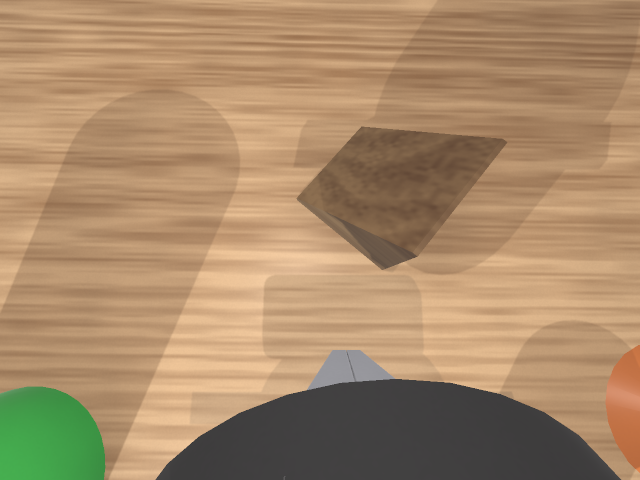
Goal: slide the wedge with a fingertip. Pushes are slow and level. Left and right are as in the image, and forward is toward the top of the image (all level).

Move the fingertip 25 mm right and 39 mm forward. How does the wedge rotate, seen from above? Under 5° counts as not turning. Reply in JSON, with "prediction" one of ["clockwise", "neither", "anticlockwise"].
{"prediction": "anticlockwise"}

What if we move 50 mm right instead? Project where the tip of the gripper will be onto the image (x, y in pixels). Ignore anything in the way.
(490, 358)

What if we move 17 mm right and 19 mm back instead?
(398, 418)

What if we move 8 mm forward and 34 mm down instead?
(338, 324)
